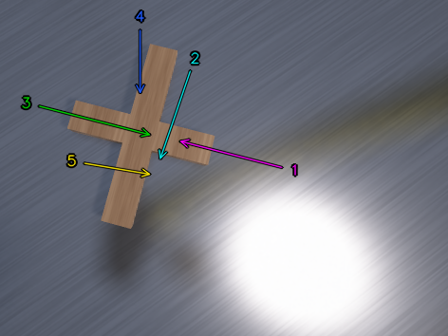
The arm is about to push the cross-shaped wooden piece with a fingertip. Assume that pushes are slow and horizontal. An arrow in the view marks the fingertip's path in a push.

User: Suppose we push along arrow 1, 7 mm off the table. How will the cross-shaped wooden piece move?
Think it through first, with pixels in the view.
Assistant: The push goes from (281, 167) to (181, 141).
In the view, it goes mostly left.
The center of mass is at (141, 133).
The push's line passes through the center of mass.
Pushing left, through the center of mass, slides it with almost no turn.
Answer: It slides along with almost no turn.
